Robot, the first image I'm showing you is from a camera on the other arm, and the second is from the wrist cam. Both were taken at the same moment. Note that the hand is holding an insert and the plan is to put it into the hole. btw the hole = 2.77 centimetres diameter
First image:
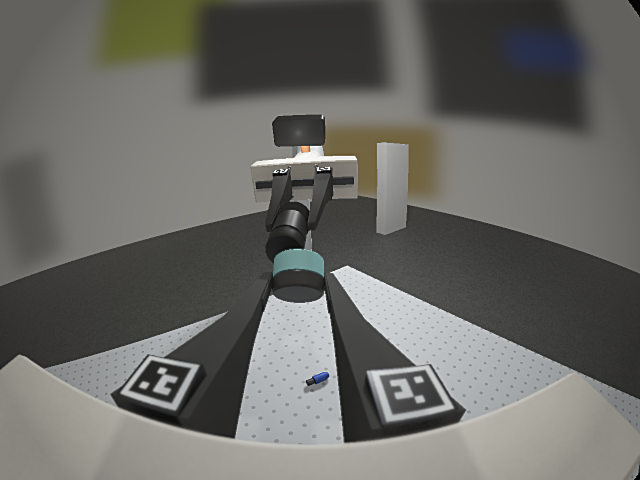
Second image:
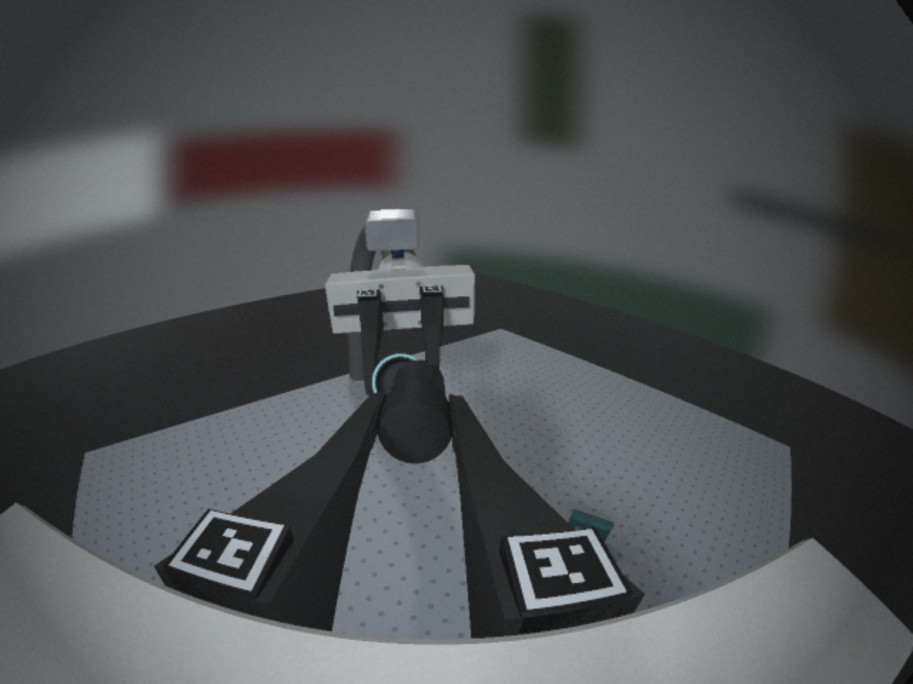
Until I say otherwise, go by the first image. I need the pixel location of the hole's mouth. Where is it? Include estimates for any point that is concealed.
x=298, y=261
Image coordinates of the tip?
x=283, y=252
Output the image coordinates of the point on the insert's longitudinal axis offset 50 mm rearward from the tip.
x=292, y=221
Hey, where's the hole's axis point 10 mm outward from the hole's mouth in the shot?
x=299, y=248
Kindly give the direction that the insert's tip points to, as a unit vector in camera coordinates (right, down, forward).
[-0.06, 0.51, -0.86]
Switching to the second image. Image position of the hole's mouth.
x=400, y=381
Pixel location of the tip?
x=419, y=382
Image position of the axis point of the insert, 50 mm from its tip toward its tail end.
x=415, y=421
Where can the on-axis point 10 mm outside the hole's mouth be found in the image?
x=399, y=378
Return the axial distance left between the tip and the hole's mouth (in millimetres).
8.6 mm
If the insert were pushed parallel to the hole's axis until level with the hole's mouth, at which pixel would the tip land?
x=419, y=385
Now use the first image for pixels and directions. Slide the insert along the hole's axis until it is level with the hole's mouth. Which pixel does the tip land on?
x=283, y=263
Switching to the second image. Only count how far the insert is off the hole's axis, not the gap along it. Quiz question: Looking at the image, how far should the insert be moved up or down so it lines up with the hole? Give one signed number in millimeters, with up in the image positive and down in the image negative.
+2.0 mm
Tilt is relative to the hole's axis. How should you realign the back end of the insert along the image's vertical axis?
Tilt it up
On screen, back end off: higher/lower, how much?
Lower, 28°
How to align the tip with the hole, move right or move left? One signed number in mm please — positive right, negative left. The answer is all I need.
-10.9
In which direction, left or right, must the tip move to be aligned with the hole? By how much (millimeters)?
left, 10.9 mm
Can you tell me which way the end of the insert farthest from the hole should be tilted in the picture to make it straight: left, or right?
Right
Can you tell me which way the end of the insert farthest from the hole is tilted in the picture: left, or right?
Left
